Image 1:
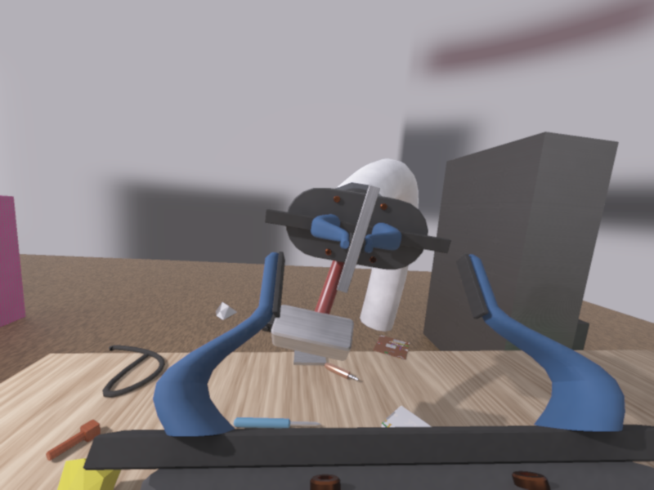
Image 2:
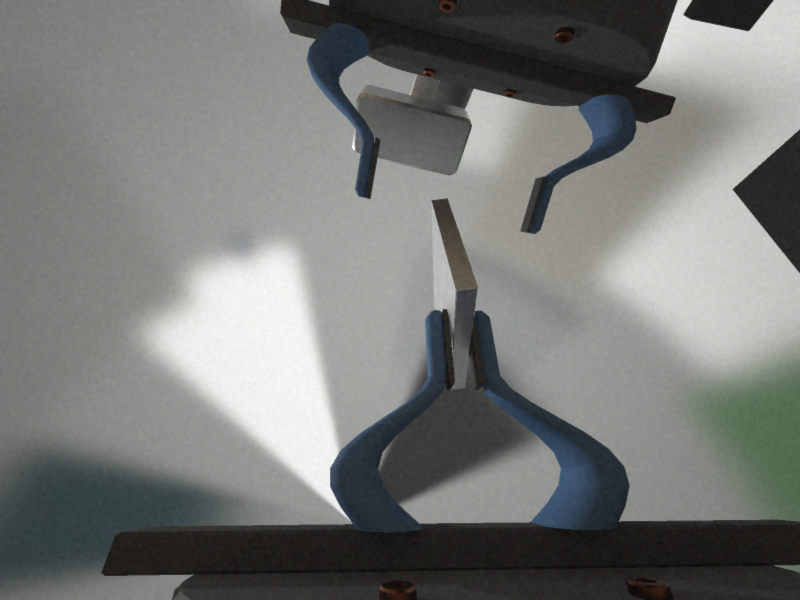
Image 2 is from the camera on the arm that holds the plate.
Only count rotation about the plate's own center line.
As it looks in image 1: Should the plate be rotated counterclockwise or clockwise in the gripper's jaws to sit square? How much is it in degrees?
7° counterclockwise
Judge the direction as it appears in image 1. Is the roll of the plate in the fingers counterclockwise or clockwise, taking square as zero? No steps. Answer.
clockwise
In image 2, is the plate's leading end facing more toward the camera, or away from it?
away
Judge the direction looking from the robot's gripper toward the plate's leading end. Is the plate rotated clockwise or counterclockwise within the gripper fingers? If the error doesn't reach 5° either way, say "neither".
counterclockwise
